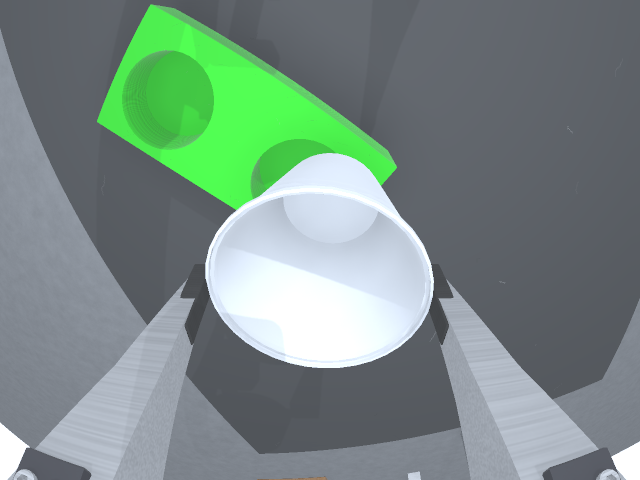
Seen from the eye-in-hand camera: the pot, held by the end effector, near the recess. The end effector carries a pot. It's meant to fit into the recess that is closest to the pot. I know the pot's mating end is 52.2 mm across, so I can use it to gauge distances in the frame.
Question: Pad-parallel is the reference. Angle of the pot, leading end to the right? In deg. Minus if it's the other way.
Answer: 6
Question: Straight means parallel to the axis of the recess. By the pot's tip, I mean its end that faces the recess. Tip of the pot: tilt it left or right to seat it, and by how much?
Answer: Left by 4°
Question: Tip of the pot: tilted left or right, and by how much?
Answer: Right by 4°
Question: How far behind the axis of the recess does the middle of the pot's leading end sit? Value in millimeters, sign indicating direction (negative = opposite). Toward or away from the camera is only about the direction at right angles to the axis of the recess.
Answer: 0.9
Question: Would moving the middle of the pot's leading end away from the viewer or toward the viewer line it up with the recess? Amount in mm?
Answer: toward, 0.9 mm
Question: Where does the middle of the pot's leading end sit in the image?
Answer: (331, 201)
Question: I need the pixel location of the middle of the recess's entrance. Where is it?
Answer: (300, 187)
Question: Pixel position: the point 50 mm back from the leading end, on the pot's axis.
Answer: (323, 255)
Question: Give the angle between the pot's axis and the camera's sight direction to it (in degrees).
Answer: 25 deg
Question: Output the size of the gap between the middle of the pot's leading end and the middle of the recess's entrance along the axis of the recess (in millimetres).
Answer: 12.8 mm
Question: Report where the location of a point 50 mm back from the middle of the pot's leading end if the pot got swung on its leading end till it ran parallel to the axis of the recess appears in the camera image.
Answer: (332, 255)
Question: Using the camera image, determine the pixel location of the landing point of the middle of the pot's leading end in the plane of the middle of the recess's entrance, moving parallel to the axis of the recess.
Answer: (330, 191)
